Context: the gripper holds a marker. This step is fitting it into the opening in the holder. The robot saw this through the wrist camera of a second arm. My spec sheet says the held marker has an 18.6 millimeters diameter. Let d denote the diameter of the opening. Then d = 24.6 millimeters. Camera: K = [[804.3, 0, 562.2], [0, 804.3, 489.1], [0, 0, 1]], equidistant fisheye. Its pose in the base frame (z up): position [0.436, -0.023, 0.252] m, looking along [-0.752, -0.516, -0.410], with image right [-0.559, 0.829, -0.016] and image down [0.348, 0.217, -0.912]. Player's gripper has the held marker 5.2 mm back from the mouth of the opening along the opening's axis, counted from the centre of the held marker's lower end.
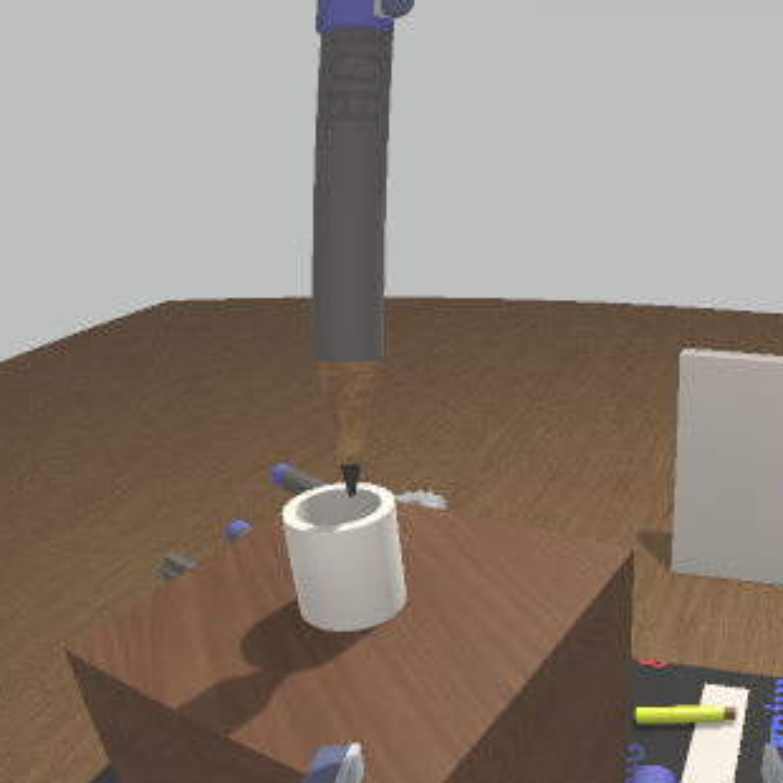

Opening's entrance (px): (338, 505)
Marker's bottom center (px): (351, 495)
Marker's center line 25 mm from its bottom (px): (349, 404)
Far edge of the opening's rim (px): (336, 488)
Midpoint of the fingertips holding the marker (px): (361, 25)
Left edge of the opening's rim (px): (295, 512)
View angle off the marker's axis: 72.7°
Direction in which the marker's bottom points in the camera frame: [-0.04, 0.96, 0.29]
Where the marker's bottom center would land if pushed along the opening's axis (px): (354, 513)
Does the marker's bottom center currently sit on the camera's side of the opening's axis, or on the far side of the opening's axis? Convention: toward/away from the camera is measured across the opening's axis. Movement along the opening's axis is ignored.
Camera's side
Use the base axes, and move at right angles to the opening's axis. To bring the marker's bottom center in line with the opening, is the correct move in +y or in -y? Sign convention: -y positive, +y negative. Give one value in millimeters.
8
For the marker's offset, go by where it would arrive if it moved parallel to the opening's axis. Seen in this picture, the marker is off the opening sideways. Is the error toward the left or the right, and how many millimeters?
Toward the right, 4 mm
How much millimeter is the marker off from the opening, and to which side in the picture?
4 mm to the right
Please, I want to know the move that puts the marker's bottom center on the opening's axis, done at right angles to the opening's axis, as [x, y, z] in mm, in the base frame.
[-0.8, -7.6, 0.0]
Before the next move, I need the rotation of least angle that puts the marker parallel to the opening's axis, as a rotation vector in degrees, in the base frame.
[-1, 8, 0]
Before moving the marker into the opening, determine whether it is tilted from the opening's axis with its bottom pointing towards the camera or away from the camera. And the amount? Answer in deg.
6.1° towards
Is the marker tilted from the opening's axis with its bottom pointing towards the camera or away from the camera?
Towards
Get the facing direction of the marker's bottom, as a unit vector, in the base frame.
[0.14, 0.03, -0.99]
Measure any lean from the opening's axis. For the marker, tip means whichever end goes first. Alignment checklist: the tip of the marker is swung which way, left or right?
left
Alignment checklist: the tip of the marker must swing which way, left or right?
right
